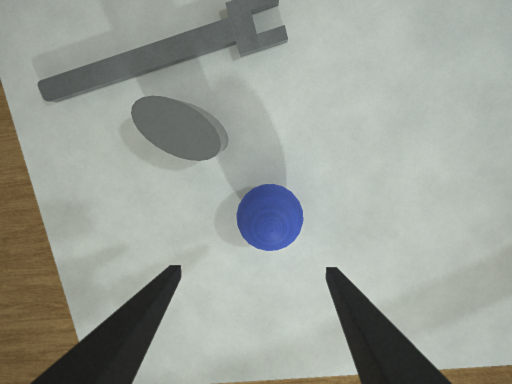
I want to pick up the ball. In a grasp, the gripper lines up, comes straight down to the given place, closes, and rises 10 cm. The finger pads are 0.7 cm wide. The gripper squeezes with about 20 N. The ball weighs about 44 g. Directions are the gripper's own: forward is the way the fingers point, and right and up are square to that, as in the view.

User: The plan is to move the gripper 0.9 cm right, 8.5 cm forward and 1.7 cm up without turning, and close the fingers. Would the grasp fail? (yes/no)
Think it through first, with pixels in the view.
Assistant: Open fingertips: (225, 191) and (315, 191)
Their height above the table: 3.5 cm
Way in: clear.
The fingers overlap it by 0.8 cm from their tips.
They meet a corner or a slope.
That's too steep for friction to hold.
Answer: yes

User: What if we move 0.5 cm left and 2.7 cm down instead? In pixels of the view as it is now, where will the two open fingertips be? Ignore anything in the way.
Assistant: (173, 321) and (311, 323)

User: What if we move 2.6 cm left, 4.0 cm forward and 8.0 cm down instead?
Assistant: (167, 348) and (266, 350)

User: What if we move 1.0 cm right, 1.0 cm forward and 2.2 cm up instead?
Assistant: (204, 218) and (344, 219)

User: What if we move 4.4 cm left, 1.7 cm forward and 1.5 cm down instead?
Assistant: (111, 278) and (234, 280)
